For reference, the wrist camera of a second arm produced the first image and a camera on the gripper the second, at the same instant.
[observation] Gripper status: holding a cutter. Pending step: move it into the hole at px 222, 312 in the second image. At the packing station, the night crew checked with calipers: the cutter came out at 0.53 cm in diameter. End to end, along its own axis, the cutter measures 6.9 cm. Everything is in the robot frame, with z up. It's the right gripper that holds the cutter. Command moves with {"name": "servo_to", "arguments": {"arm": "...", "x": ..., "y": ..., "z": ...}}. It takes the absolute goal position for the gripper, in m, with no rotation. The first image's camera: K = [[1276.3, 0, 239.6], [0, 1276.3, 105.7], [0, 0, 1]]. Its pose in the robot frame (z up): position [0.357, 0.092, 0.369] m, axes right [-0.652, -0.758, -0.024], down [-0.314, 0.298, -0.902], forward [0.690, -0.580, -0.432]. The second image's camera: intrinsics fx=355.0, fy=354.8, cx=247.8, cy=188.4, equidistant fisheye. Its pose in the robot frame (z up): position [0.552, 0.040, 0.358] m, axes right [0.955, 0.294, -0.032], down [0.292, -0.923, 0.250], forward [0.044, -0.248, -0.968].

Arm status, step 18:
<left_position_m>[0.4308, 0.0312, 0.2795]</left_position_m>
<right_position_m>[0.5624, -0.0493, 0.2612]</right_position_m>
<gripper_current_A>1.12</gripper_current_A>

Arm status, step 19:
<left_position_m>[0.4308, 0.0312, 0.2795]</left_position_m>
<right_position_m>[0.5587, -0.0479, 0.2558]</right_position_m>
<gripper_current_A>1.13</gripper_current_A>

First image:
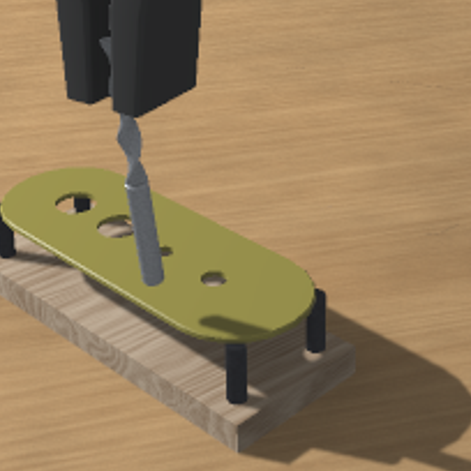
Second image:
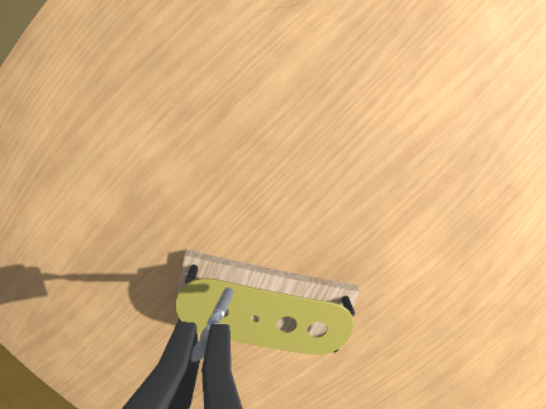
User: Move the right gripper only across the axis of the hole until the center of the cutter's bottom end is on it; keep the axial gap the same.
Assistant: {"name": "servo_to", "arguments": {"arm": "right", "x": 0.5599, "y": -0.0671, "z": 0.2558}}

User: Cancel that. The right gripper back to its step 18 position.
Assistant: {"name": "servo_to", "arguments": {"arm": "right", "x": 0.5624, "y": -0.0493, "z": 0.2612}}
